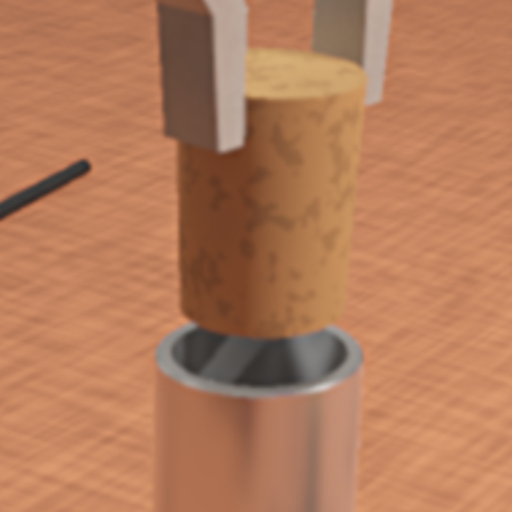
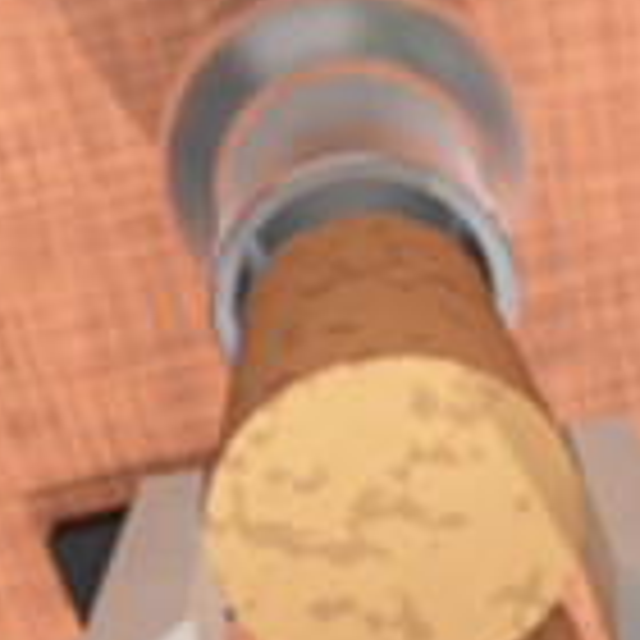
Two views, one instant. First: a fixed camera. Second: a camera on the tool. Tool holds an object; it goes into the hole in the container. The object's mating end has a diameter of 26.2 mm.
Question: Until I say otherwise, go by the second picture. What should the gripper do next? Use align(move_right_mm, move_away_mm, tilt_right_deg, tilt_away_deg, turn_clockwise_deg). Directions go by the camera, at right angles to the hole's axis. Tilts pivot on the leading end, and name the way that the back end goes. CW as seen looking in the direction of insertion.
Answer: align(0.1, -0.1, 0, 0, 0)
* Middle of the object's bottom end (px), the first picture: [262, 305]
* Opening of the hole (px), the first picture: [260, 350]
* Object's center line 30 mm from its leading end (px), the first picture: [270, 117]
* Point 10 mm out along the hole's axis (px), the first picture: [263, 290]
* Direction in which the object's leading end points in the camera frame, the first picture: [-0.10, 0.95, 0.29]
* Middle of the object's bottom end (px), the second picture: [368, 334]
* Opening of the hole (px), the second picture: [364, 304]
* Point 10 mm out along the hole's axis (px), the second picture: [370, 342]
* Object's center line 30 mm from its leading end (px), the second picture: [389, 485]
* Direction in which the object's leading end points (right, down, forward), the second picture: [-0.06, -0.47, 0.88]
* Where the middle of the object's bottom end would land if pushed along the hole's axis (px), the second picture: [364, 305]
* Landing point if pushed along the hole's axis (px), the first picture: [261, 351]
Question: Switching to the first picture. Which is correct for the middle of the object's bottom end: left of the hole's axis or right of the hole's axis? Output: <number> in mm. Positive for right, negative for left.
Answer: 0.0
